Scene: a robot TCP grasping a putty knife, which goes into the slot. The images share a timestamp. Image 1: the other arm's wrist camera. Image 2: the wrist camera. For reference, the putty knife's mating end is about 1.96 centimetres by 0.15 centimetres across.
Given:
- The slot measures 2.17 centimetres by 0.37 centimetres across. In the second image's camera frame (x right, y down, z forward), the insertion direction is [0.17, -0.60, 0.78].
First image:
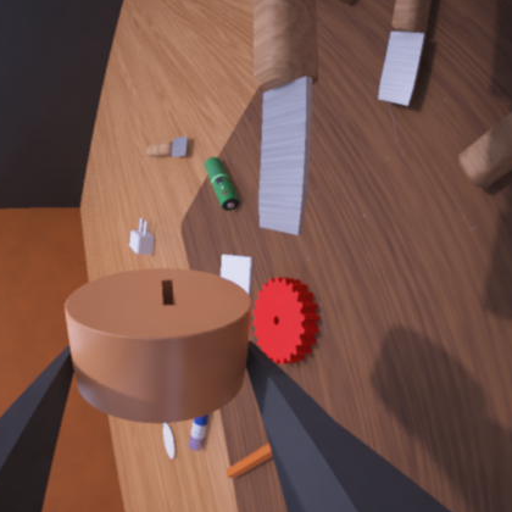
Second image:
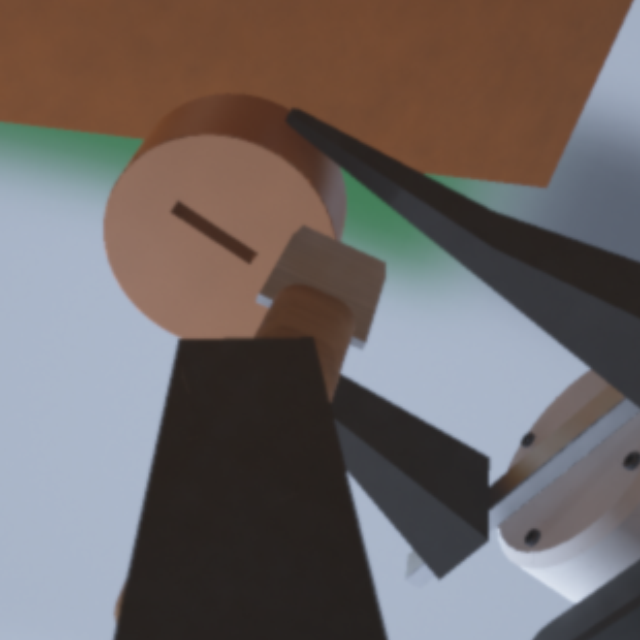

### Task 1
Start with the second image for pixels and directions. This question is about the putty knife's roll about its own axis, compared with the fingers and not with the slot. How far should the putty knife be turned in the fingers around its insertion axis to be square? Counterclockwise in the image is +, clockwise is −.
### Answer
18.5°

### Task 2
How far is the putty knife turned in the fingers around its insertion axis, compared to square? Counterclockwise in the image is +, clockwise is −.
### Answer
-18.5°

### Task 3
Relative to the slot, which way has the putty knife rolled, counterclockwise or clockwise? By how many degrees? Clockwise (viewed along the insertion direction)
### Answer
Counterclockwise, 13.1 degrees

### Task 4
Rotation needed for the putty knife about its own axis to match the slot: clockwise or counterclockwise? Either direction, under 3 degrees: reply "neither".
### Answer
Clockwise

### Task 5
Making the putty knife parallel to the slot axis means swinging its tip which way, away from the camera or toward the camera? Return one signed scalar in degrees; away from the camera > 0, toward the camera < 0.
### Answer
-5.2

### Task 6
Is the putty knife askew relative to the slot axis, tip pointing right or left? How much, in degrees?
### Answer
Right, 5.4 degrees

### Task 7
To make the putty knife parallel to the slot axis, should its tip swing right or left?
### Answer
Left

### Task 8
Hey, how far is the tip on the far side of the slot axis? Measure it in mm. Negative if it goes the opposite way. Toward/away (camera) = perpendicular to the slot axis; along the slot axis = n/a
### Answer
-19

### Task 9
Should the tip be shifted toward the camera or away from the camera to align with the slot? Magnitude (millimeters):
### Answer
Away, 19 mm

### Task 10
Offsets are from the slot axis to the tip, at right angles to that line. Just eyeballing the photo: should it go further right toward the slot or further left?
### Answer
It should go further left.
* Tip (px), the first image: (278, 230)
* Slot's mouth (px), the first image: (168, 291)
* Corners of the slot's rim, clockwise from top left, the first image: (161, 280), (172, 279), (176, 305), (162, 305)
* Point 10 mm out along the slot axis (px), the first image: (167, 259)
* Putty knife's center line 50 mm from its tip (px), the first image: (285, 37)
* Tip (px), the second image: (343, 245)
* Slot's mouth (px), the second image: (214, 233)
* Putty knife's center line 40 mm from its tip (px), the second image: (306, 331)
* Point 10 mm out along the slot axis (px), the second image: (205, 253)
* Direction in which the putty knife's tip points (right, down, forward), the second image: [0.23, -0.50, 0.84]
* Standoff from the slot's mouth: 23 mm
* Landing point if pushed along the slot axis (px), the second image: (353, 196)
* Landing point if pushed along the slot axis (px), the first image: (270, 317)

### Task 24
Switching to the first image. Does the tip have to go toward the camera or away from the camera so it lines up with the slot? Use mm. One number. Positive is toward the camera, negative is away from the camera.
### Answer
-15

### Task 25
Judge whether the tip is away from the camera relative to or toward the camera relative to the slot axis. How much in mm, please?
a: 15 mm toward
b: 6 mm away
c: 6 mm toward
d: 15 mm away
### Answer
a

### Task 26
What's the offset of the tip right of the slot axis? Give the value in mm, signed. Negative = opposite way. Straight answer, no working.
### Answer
29

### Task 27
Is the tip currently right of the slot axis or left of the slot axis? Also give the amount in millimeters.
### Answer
Right, 29 mm

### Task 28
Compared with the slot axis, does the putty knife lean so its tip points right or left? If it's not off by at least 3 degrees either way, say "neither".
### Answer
neither

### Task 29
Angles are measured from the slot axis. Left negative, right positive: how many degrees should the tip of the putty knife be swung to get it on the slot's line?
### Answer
2.2°
